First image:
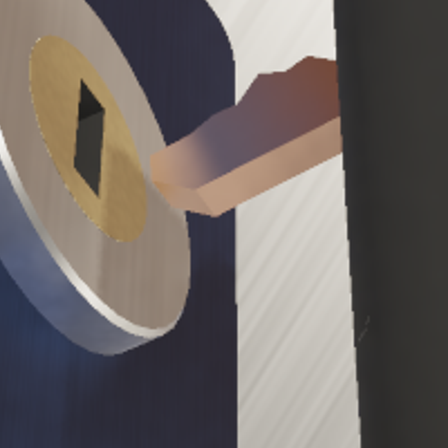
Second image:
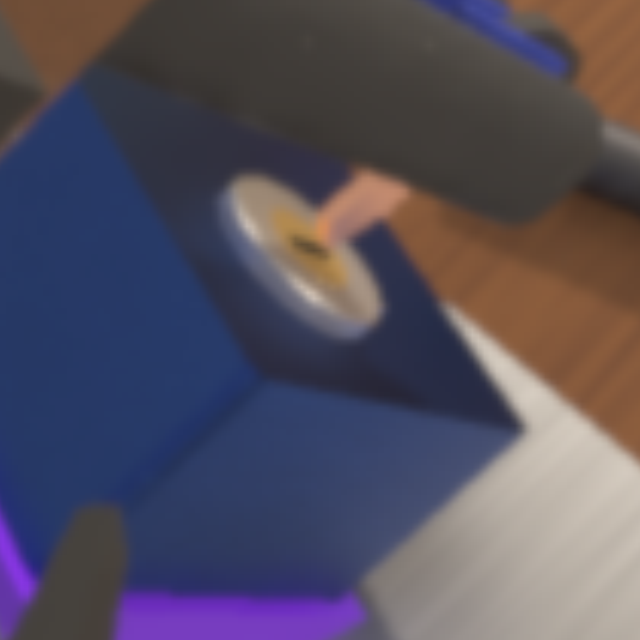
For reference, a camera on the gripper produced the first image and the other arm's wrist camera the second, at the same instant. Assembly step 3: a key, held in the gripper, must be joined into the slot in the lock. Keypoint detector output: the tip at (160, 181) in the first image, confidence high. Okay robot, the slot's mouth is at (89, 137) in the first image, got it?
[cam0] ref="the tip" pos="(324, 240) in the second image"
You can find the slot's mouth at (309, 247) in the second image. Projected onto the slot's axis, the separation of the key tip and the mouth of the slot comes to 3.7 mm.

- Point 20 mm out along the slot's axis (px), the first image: (358, 14)
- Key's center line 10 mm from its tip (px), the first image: (295, 112)
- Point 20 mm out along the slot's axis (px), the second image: (410, 149)
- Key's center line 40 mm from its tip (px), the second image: (547, 43)
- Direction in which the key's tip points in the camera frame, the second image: [-0.74, 0.65, 0.17]
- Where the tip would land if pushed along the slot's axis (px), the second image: (305, 259)
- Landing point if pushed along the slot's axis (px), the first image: (111, 203)
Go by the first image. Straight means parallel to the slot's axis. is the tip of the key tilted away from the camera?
no
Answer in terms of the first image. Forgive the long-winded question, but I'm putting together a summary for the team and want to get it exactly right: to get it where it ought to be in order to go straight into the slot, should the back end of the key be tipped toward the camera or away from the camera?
Toward
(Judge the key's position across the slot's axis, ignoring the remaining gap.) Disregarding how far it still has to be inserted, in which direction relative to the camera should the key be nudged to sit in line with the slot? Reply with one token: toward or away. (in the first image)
away
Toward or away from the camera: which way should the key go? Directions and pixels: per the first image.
Away from the camera
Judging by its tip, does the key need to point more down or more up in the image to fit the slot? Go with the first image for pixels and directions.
up
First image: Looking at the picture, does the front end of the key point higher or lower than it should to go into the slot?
lower
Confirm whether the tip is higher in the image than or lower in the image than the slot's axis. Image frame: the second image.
Lower
